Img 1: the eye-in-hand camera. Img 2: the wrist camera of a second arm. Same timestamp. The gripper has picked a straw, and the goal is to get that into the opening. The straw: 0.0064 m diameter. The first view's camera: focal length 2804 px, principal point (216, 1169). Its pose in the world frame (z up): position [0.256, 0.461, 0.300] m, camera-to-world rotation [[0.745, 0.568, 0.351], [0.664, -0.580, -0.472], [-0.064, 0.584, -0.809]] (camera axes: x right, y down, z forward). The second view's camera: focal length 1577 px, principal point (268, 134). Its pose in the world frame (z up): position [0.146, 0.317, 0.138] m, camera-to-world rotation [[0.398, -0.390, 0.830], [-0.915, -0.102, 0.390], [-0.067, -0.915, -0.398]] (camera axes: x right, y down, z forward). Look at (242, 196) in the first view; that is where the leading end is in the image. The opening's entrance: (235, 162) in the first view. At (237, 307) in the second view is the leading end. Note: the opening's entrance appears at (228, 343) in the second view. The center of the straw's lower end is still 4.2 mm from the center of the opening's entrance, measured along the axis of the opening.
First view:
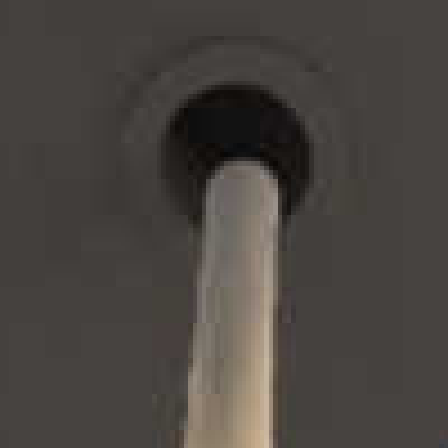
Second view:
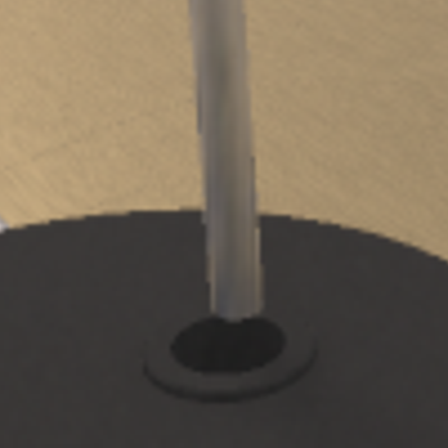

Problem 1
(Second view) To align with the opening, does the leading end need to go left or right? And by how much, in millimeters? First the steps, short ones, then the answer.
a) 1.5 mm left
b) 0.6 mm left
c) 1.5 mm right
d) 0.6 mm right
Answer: Leading end at (237, 307), opening at (228, 343)
Gap along the axis ≈ 4.2 mm
Pushed straight in, it lands at (240, 337)
Its miss has a component of 12.1 px right
Scale that way ≈ 8.11 px/mm
Offset = 12.1 / 8.11 = 1.5 mm
Answer: a

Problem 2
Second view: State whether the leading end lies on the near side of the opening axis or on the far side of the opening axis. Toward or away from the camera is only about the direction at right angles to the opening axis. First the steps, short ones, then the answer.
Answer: The second view: leading end at (237, 307), opening at (228, 343)
The first view: leading end at (242, 196), opening at (235, 162)
Let g be the gap along the axis, d the offset away from the second view's camera, and s the offset to the right in the second view
s ≈ 1.5 mm
In the second view it looks 4.3 mm out along the axis: 0.86 g + 0.51 d = 4.3
In the first view it looks 1.2 mm across the axis (right is positive): 1.0 d - 0.06 s = 1.2
Solving: g = 4.2 mm, d = 1.3 mm
Answer: Far side

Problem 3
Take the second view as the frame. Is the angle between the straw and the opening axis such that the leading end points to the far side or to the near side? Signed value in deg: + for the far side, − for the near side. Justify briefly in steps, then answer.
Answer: If it were straight, the straw would be seen about 60° from end-on
It's seen about 63° from end-on
Its tail end leans 63 - 60 = 3° to the far side, so its leading end points to the near side
Answer: -3
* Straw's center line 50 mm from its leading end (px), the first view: (229, 410)
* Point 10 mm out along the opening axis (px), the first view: (229, 195)
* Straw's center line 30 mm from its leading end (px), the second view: (221, 76)
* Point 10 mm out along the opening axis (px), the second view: (222, 272)
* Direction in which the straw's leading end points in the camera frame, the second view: [0.05, 0.93, 0.36]
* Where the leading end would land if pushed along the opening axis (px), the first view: (245, 182)
